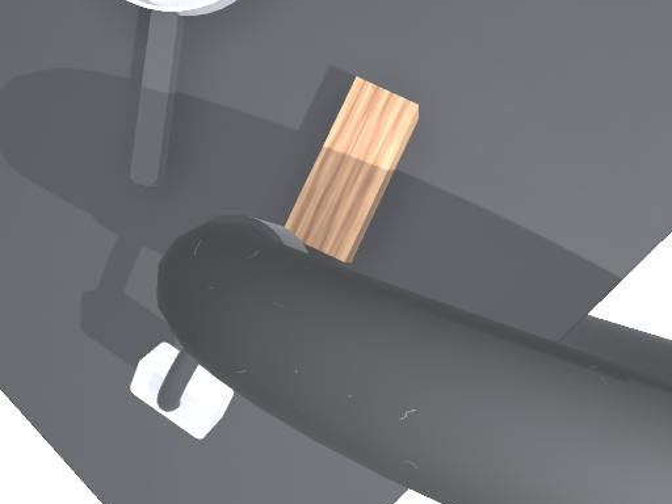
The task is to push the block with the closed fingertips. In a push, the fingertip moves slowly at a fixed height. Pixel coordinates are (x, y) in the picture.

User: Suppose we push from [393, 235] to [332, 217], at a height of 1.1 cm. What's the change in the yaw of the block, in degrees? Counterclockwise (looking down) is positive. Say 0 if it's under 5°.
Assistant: -33
